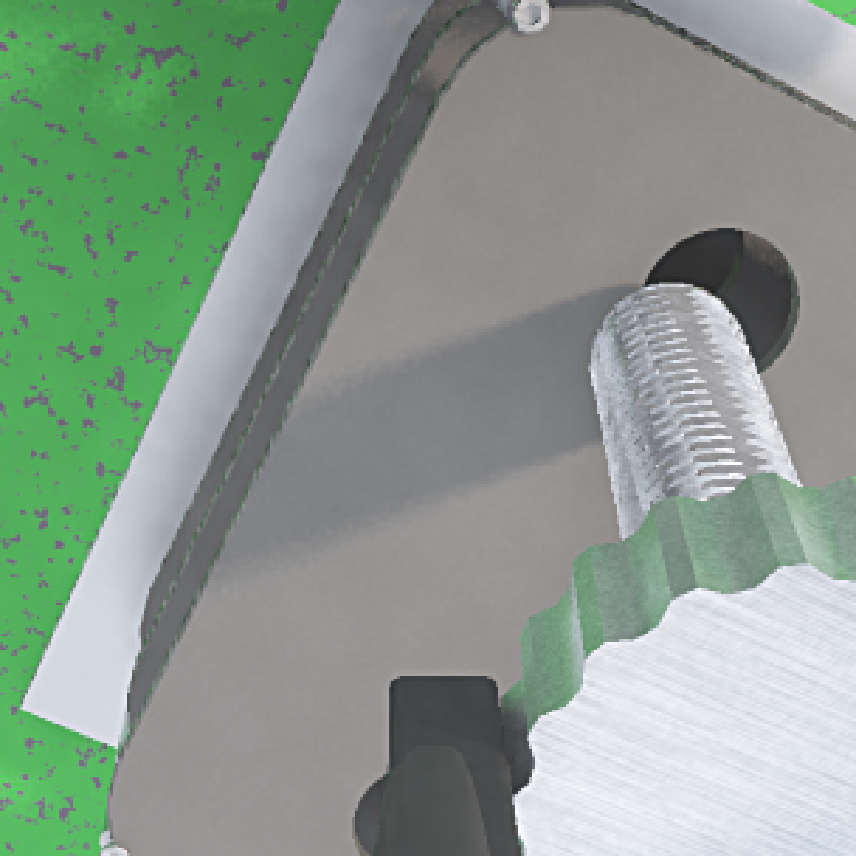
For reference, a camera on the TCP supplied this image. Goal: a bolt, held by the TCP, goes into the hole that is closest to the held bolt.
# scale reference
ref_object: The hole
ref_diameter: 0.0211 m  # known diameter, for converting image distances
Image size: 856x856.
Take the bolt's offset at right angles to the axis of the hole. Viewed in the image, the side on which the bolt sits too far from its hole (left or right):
Left
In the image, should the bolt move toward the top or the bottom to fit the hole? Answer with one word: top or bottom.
top
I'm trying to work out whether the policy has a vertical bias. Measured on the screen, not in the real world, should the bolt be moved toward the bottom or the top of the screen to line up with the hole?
Top
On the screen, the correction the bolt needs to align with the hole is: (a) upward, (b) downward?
(a) upward
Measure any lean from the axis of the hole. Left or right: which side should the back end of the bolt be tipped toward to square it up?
Right
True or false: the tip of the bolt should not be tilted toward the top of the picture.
True
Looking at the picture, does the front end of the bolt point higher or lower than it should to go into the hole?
higher
